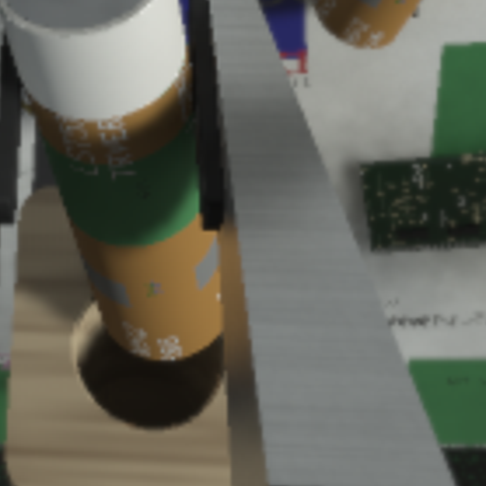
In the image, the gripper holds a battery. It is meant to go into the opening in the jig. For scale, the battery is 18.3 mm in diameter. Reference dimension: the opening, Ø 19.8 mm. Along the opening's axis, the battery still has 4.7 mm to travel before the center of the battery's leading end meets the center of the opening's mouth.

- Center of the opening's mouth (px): [147, 349]
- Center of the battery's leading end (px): [164, 296]
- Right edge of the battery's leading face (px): [231, 299]
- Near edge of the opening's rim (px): [141, 425]
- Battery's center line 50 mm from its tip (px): [103, 61]
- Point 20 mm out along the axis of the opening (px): [151, 289]
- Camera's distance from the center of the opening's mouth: 16.9 cm
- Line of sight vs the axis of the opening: 20°
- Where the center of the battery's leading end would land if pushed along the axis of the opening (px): [162, 309]
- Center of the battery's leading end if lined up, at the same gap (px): [148, 336]
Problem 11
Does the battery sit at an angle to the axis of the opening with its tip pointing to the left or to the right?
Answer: Right
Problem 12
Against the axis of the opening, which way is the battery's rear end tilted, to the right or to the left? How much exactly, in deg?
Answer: Left, 10°
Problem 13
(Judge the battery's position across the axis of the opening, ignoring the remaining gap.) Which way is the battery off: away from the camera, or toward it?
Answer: away
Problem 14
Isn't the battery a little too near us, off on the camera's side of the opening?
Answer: No
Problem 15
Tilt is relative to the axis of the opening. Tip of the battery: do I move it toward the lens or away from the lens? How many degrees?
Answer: Away from the lens, 5°
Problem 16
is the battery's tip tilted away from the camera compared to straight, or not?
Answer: no
